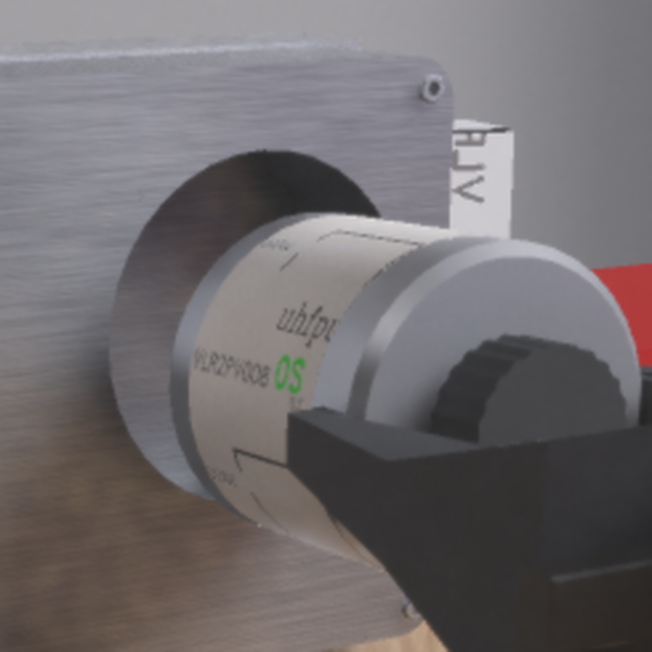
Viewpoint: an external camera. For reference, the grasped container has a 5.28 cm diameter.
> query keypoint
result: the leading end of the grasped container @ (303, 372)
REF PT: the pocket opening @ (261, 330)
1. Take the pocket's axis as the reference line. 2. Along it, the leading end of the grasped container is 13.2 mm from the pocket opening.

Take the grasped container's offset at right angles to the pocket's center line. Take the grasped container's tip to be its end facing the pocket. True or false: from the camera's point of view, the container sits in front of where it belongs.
False

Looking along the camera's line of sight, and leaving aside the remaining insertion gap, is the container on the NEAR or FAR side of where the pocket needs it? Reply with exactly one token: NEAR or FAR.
FAR

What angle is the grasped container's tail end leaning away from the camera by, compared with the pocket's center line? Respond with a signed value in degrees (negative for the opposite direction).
-4

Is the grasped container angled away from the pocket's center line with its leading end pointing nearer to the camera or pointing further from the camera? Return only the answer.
further

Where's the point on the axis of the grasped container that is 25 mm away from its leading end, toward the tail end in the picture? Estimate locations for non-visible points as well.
(384, 393)

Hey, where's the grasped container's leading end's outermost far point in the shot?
(420, 404)

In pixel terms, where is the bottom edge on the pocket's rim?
(214, 500)

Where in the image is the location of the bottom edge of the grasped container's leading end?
(265, 514)

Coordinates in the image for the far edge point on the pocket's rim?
(395, 367)

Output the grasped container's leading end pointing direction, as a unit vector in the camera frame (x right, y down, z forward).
[-0.44, -0.26, 0.86]

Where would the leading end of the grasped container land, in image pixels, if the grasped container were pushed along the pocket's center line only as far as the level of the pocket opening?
(260, 360)
